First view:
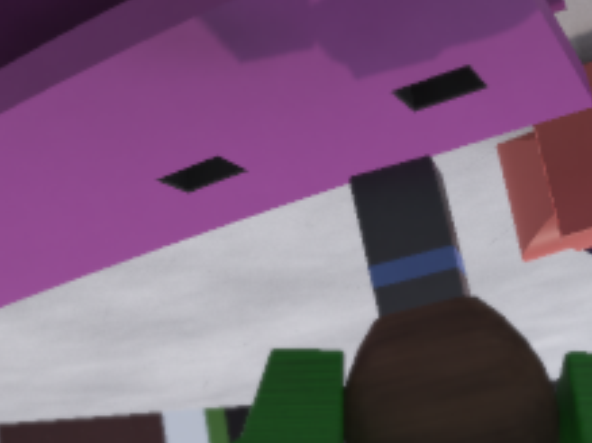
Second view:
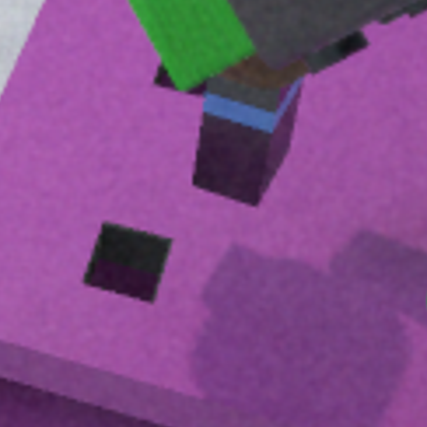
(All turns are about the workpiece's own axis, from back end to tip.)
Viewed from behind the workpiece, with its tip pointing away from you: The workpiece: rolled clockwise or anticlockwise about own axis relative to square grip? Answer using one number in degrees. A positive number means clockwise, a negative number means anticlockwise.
-14
